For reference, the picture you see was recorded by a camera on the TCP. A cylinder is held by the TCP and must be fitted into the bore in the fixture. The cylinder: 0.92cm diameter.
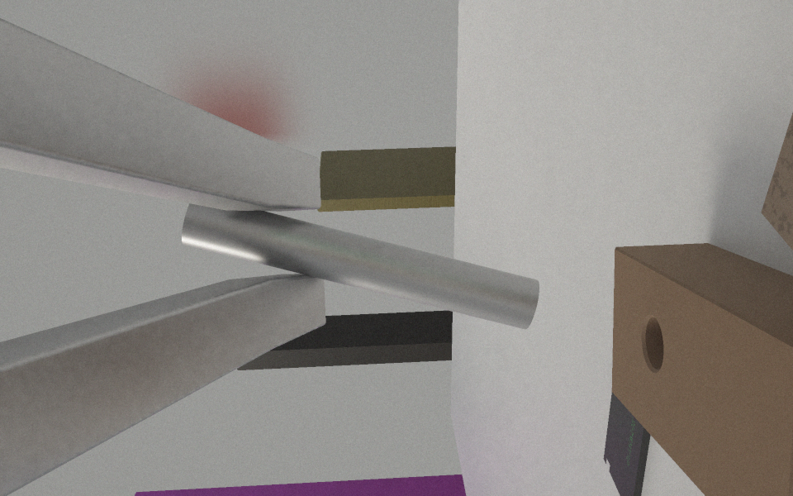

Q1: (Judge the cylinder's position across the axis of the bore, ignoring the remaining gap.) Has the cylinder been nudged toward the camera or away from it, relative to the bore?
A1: Toward it
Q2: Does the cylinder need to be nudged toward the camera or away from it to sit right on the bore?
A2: Away from it
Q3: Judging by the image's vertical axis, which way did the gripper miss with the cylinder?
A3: Up
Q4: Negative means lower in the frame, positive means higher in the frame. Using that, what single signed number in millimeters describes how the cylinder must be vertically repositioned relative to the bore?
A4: -8 mm
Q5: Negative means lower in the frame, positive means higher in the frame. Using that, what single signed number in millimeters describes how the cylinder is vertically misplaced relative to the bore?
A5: +8 mm
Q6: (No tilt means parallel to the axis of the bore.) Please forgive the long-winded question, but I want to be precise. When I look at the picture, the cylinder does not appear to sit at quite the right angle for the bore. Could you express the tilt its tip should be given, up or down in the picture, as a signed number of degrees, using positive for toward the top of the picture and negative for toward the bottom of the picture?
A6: +16°
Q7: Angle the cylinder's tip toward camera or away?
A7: toward
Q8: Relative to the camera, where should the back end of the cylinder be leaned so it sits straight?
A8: Away from the camera
